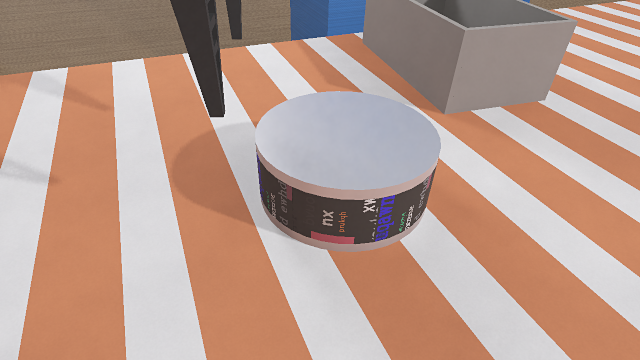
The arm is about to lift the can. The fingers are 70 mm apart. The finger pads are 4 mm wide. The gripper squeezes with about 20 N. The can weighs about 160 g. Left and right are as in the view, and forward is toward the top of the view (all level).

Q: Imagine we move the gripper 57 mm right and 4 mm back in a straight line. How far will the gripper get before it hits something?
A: All the way
